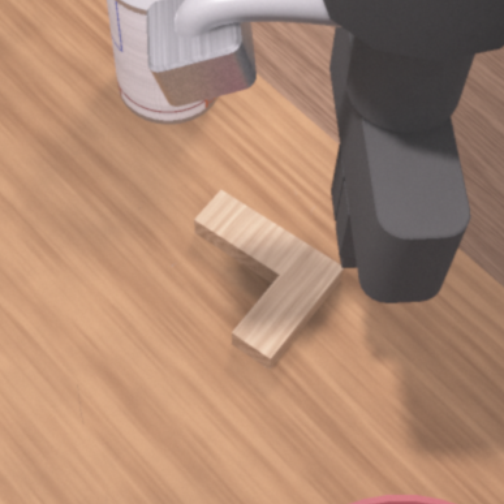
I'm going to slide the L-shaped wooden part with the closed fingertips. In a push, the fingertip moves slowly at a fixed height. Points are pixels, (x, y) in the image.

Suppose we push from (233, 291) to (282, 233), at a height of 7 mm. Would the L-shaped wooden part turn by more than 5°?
Yes.
